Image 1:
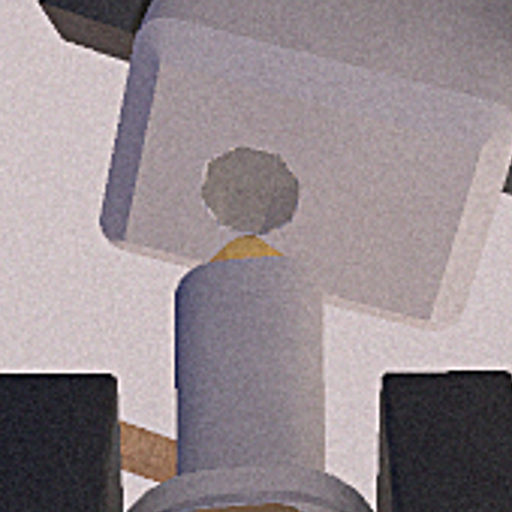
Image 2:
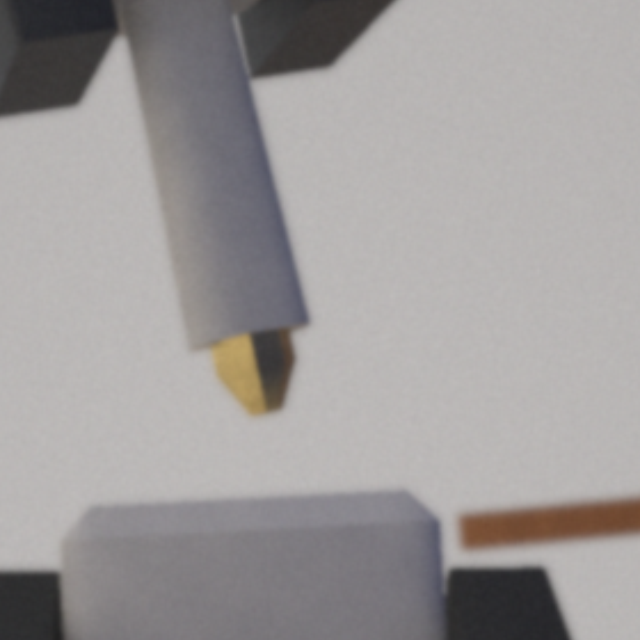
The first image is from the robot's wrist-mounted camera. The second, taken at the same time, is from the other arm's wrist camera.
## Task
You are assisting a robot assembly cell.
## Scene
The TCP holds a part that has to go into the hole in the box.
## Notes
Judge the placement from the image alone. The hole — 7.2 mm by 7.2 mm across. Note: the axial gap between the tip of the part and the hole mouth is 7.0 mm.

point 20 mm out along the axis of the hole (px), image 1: (202, 335)
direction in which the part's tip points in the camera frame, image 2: [0.22, 0.98, -0.01]
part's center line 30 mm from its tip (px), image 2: (186, 56)
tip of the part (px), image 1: (248, 249)
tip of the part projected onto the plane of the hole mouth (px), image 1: (263, 202)
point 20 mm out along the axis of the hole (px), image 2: (273, 253)
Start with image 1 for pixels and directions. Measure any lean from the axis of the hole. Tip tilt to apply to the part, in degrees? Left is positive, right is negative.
-9.6°
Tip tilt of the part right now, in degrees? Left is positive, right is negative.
+9.6°
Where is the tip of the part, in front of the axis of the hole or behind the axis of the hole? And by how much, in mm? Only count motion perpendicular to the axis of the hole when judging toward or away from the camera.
behind, 0.5 mm
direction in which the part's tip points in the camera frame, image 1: [0.00, -0.58, 0.82]
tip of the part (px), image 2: (266, 413)
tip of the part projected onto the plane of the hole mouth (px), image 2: (271, 498)
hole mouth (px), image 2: (286, 497)
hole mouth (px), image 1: (249, 191)
